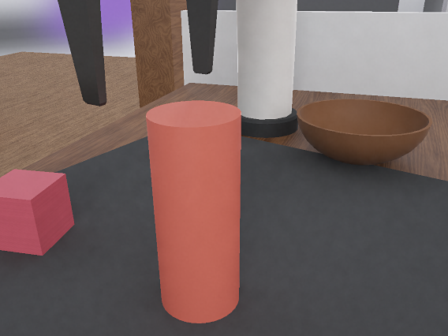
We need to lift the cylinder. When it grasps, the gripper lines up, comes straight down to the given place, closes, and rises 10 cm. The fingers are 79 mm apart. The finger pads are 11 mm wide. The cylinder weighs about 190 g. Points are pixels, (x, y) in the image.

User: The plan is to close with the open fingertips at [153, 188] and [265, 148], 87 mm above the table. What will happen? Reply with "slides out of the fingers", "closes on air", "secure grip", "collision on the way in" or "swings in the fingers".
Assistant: secure grip
